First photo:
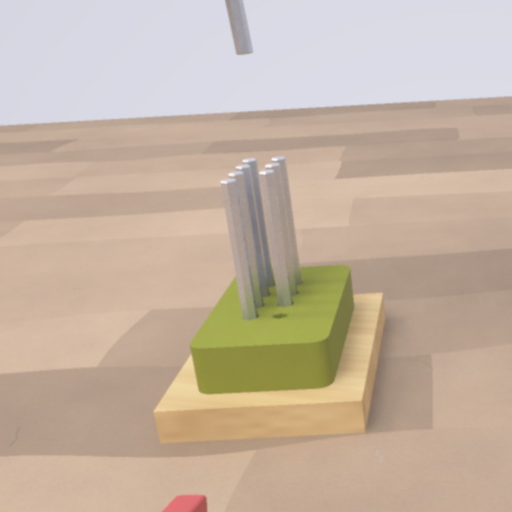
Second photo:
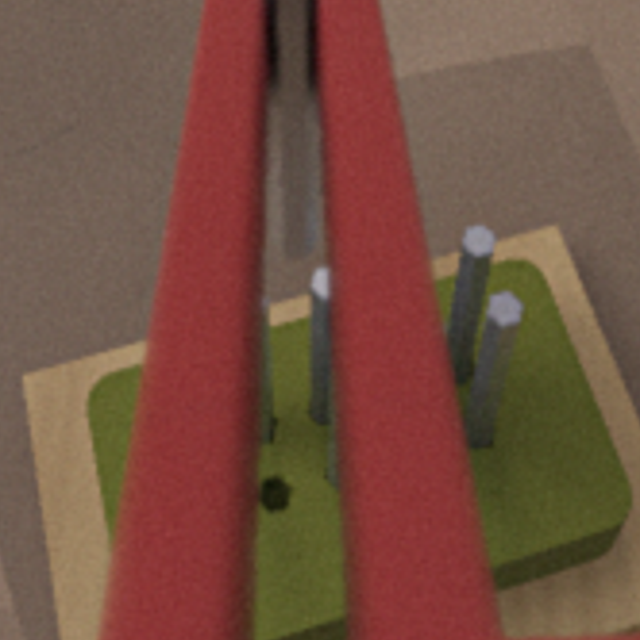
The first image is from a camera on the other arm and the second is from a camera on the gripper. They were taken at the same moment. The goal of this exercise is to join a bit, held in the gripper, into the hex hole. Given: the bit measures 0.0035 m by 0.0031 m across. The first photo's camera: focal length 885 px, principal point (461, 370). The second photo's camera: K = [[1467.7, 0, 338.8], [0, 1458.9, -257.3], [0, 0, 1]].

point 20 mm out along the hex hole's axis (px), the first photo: (267, 231)
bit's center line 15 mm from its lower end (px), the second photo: (293, 132)
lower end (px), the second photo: (295, 241)

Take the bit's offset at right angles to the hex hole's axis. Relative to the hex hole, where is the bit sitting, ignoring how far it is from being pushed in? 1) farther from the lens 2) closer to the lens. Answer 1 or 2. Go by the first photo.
1

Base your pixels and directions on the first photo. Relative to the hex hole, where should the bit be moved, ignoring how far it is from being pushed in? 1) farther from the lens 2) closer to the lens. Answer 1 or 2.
2
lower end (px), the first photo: (245, 54)
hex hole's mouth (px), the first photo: (280, 315)
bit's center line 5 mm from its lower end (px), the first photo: (239, 28)
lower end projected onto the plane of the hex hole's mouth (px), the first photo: (282, 311)
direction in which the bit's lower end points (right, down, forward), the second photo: [-0.01, 0.75, 0.67]
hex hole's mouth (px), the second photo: (275, 493)
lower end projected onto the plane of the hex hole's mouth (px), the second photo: (299, 486)
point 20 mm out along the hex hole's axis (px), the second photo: (271, 424)

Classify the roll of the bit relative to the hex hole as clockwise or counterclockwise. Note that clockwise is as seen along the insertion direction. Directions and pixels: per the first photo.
clockwise

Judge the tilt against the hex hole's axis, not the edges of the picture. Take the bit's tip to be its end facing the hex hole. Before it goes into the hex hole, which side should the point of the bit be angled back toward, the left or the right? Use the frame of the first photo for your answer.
It should be angled back toward the left.

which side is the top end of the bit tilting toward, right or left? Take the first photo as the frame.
left
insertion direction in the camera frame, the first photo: [0.05, 0.91, 0.42]

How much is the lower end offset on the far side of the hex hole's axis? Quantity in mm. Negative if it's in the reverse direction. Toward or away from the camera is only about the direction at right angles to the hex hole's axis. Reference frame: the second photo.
0.5
